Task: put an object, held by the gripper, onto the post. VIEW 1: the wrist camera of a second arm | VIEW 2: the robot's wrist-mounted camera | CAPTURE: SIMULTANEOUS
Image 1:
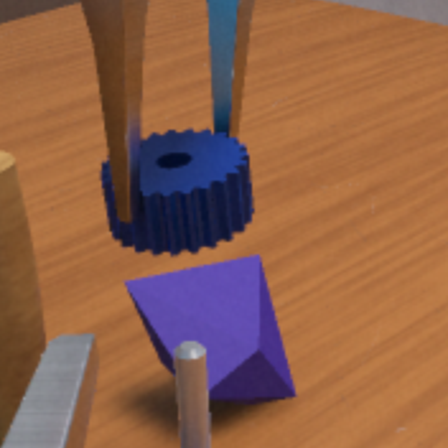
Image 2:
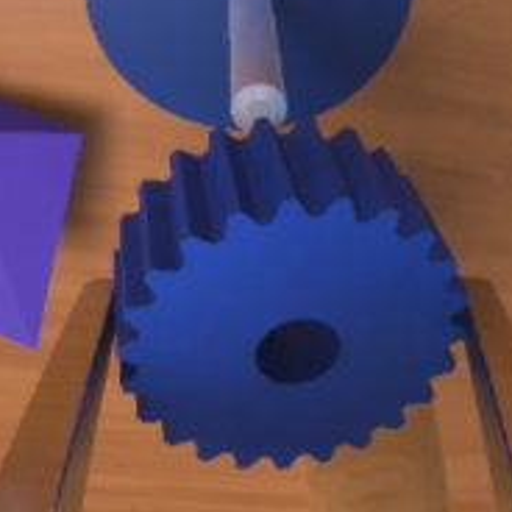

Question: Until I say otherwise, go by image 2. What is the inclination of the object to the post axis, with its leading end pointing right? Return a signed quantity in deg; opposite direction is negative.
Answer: -6
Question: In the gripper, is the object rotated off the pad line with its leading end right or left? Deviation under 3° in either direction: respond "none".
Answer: left
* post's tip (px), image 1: (189, 345)
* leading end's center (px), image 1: (181, 218)
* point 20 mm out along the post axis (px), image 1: (185, 285)
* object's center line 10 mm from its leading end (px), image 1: (177, 186)
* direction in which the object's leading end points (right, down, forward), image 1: [0.06, 0.79, 0.61]
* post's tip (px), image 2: (259, 114)
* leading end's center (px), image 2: (271, 257)
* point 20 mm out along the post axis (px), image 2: (264, 174)
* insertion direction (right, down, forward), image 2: [-0.06, -0.64, 0.77]
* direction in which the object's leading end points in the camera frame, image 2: [-0.17, -0.63, 0.76]
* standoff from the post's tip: 41 mm
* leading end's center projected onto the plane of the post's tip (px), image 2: (260, 114)
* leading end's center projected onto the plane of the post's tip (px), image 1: (189, 345)
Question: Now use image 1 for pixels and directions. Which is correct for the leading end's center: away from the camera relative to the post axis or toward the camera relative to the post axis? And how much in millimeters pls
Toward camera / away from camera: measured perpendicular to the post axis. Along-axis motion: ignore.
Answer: 0 mm
